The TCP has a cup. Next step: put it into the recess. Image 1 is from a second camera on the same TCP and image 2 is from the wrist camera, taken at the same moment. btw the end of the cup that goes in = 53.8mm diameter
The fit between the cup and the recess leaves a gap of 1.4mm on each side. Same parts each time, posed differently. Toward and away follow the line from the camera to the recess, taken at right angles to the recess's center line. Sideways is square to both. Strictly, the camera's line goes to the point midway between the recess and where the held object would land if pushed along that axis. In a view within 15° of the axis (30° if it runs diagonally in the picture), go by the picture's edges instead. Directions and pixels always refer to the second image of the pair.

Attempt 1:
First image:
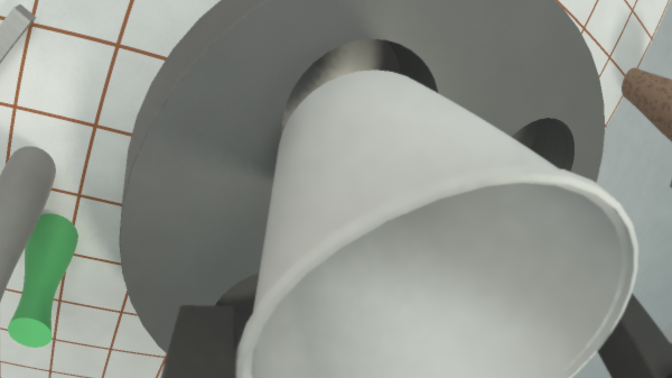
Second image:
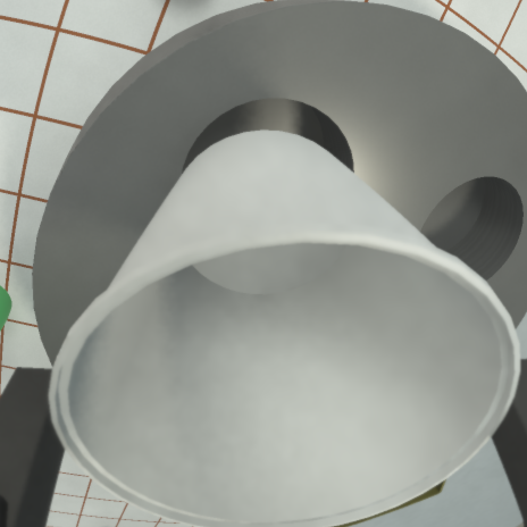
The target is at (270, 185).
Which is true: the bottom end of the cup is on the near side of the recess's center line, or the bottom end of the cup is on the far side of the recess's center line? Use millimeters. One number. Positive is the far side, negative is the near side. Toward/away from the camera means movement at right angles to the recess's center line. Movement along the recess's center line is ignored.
+0.6

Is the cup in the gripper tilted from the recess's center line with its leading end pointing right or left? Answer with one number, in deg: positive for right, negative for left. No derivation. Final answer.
+8
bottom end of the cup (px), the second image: (264, 220)
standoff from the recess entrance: 15.7 mm

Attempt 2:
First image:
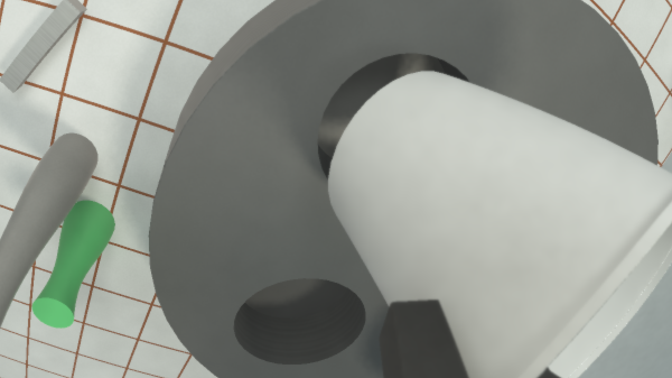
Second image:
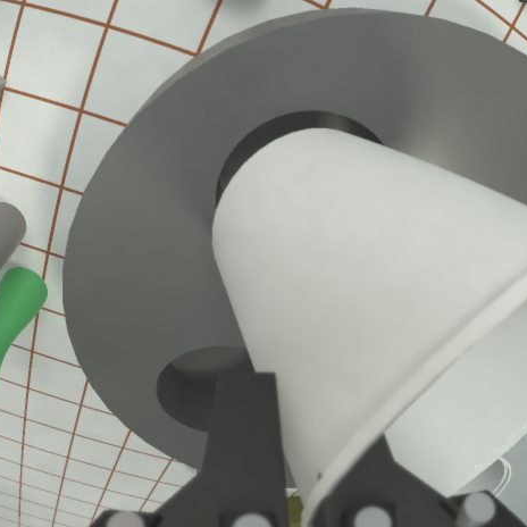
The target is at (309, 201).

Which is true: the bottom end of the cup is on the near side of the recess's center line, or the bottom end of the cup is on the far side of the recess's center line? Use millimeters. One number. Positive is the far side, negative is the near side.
-1.3

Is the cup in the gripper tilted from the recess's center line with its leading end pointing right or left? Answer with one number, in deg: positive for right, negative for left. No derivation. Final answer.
-19

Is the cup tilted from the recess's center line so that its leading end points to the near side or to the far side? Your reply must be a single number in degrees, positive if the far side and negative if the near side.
-11
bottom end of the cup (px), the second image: (303, 220)
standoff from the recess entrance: 12.2 mm

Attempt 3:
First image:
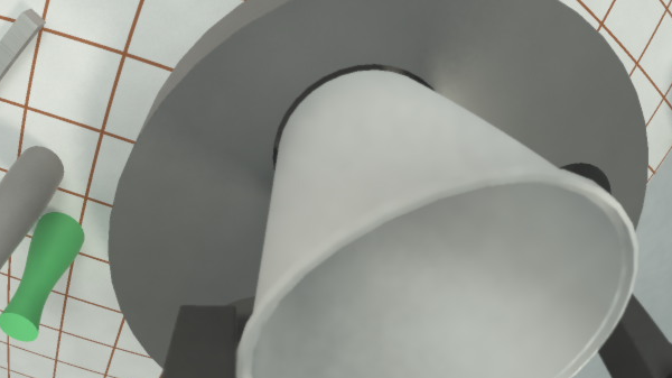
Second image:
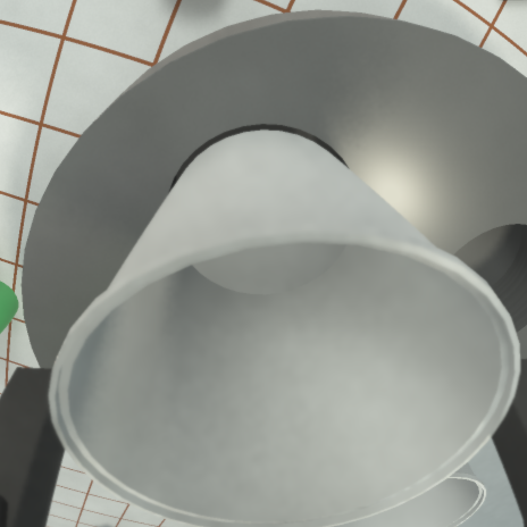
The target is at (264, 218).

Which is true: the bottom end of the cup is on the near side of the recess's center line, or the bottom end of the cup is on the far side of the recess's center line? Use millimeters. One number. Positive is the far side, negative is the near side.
0.0

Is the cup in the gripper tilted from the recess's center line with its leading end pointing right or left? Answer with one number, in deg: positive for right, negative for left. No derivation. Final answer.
0

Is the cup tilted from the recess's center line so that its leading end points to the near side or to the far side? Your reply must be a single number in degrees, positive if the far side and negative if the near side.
0
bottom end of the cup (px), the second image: (264, 220)
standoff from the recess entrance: 1.0 mm

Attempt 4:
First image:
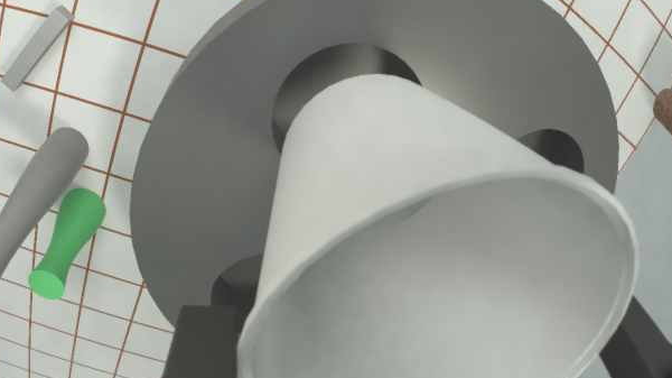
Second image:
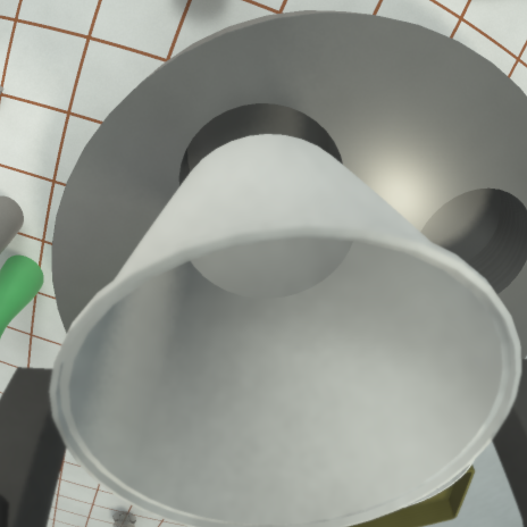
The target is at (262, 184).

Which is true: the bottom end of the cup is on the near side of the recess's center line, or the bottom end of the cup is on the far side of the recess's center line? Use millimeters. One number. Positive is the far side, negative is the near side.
+1.0

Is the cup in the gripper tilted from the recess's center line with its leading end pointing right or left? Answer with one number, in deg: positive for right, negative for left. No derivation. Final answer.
0

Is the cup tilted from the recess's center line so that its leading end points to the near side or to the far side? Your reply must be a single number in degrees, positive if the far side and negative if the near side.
0
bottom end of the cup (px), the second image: (268, 224)
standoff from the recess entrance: 27.1 mm

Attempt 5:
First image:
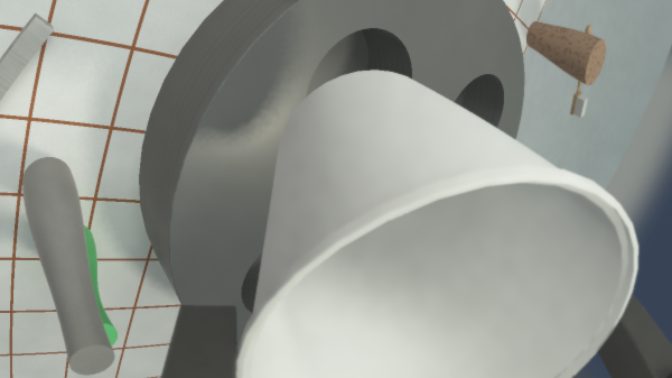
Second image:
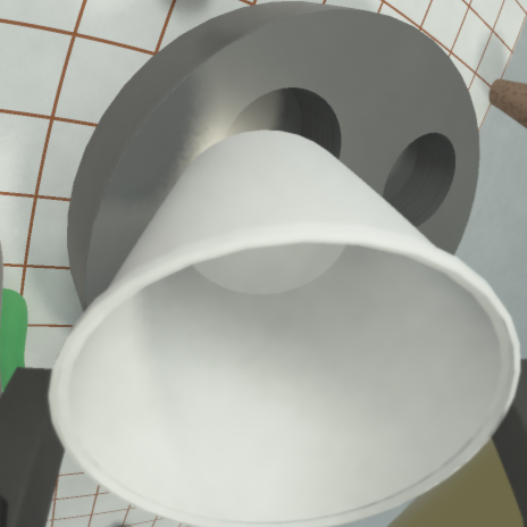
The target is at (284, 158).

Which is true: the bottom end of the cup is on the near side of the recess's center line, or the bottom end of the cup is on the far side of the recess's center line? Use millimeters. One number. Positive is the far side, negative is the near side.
-25.5

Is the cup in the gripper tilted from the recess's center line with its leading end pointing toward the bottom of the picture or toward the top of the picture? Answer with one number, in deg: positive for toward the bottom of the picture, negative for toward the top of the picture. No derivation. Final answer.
-16

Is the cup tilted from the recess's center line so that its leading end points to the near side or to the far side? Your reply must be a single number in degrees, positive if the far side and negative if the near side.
+22
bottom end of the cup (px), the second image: (264, 220)
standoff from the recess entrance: 40.9 mm

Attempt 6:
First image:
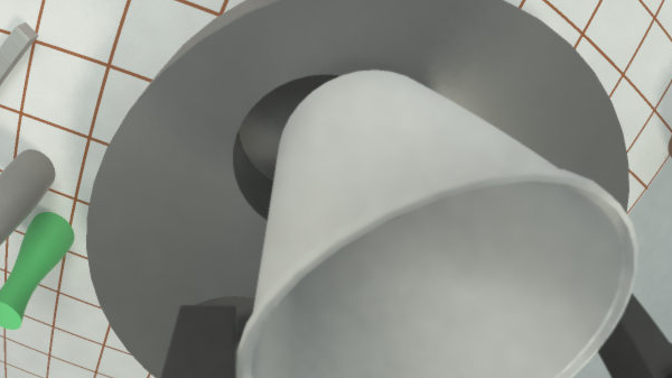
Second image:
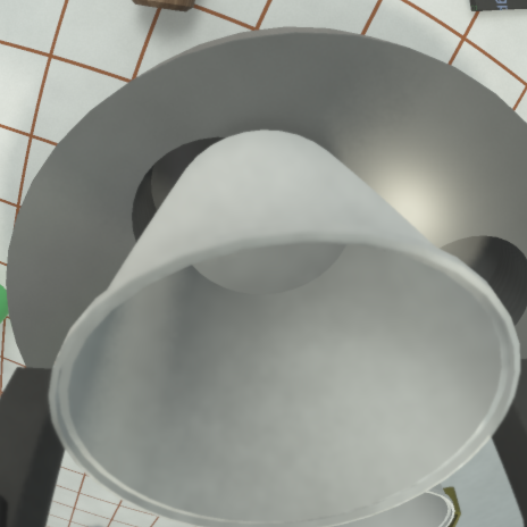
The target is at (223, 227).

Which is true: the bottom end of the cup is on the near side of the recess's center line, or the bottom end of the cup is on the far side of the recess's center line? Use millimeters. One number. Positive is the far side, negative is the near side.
-5.9

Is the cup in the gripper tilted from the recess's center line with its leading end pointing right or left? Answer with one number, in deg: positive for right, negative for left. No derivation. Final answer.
-3

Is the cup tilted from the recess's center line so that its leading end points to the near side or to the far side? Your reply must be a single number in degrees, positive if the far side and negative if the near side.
-2
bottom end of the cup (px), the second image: (264, 220)
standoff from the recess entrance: 5.6 mm
